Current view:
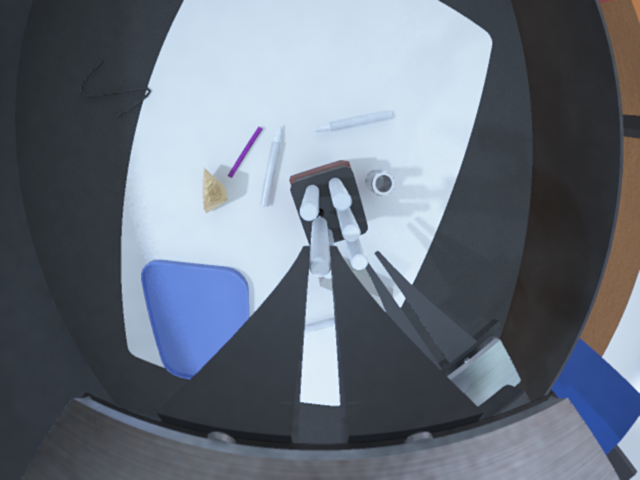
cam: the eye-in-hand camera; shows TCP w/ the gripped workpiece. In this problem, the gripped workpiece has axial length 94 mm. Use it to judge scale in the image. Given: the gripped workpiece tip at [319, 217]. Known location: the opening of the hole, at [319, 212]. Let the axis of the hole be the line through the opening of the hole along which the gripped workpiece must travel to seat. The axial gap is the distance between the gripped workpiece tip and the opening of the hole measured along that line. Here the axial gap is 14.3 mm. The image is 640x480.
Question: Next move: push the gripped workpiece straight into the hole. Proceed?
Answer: Yes. It's lined up and straight, so guide it straight in.
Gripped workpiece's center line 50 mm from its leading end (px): [319, 237]
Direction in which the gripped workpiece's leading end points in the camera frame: [0.00, -0.35, 0.94]
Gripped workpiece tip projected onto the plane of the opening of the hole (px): [319, 212]
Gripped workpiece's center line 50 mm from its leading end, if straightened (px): [319, 237]
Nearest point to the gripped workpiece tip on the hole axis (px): [319, 217]
